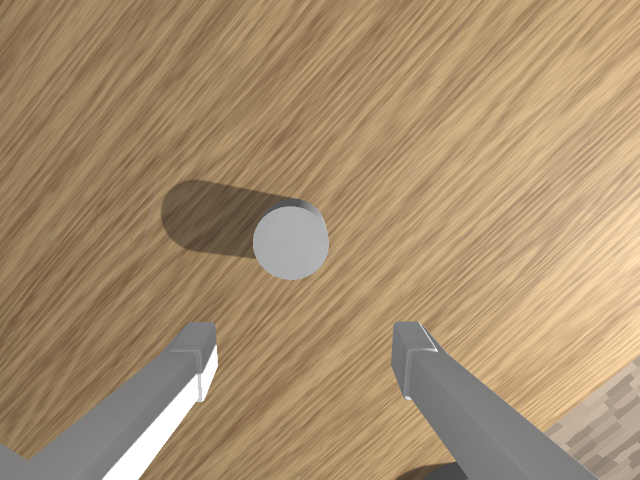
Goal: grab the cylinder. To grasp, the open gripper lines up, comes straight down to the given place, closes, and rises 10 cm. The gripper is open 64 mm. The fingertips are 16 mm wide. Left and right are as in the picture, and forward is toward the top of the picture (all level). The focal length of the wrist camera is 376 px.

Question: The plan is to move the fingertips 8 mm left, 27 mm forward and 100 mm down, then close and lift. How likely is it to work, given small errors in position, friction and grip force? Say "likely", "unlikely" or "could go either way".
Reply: likely

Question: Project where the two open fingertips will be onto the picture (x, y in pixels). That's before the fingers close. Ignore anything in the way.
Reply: (238, 219) and (344, 220)

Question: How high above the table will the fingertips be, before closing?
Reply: 21 mm
